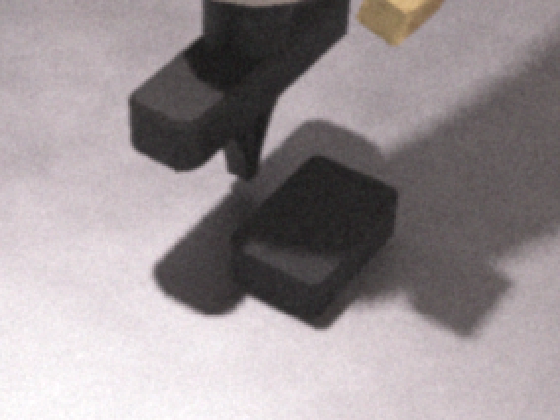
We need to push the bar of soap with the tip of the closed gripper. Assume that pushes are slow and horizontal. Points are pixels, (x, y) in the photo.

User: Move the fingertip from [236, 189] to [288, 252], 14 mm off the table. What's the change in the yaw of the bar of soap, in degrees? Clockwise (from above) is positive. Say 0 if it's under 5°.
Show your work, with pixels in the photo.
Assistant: In the photo, it goes mostly down.
The center of mass is at [314, 234].
The push's line passes left of the center of mass.
Pushing down, left of the center of mass, turns it counterclockwise.
Answer: -32
